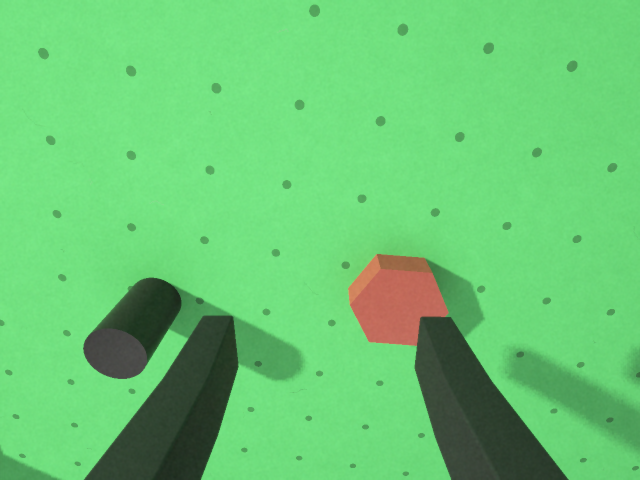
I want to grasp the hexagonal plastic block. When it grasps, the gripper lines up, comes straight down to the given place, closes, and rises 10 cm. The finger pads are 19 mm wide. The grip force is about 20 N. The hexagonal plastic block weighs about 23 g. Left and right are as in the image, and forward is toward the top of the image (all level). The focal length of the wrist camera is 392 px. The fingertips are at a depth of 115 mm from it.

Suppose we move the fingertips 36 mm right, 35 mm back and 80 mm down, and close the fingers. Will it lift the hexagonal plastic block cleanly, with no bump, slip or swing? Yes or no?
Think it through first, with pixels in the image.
Open fingertips: [344, 298] and [447, 299]
Their height above the table: 5 mm
Way in: clear.
The fingers overlap it by 11 mm from their tips.
Width at the pads: 48 mm
Once gripped, the pads press on it head-on.
Weight: about 23 g
Center of mass: [396, 300], 1 mm horizontally from the middle of where it's gripped
The pads can hold that.
Answer: Yes
